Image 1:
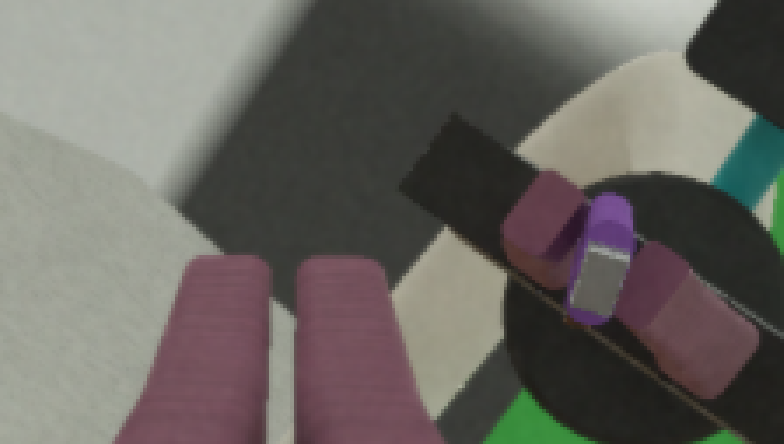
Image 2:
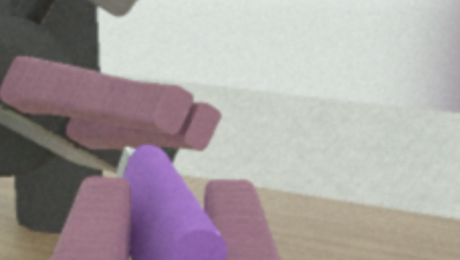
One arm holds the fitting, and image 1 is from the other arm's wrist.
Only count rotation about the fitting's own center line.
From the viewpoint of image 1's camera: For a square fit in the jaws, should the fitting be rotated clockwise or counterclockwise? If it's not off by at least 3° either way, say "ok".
clockwise
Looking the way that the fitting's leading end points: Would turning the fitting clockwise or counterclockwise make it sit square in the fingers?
counterclockwise
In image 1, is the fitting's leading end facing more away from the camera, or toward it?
toward
